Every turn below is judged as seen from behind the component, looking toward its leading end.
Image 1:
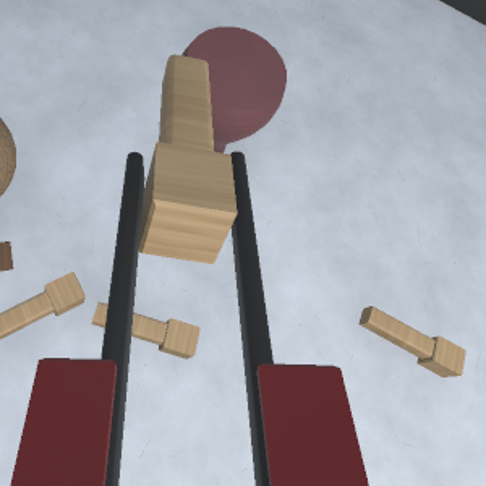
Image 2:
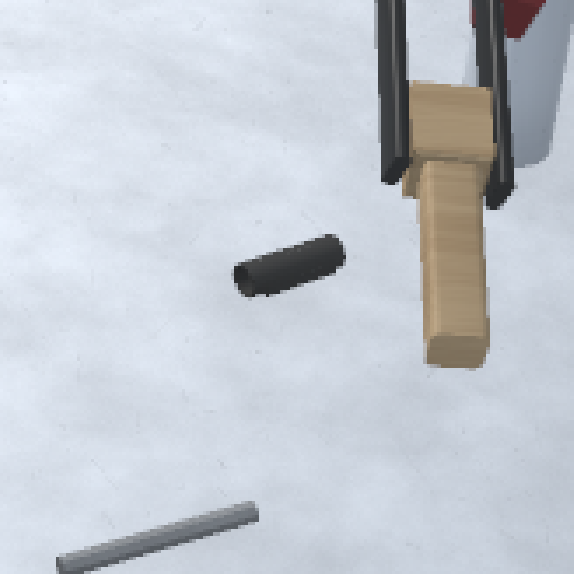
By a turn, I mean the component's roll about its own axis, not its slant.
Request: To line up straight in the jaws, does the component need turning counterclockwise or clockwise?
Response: Counterclockwise
